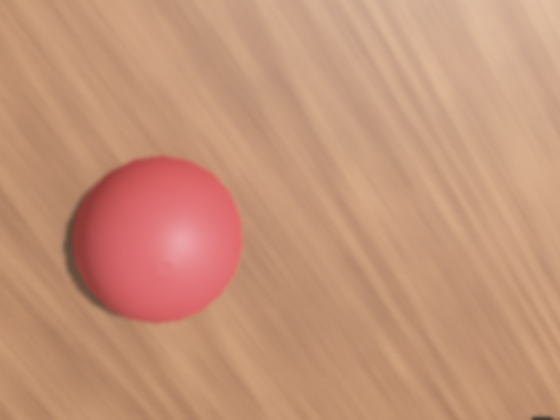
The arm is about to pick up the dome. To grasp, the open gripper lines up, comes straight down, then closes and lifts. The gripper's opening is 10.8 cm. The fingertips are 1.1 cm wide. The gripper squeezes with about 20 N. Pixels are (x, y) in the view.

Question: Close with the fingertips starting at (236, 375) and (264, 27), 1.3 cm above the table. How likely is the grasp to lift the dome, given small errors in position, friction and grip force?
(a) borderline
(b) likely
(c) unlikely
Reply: c
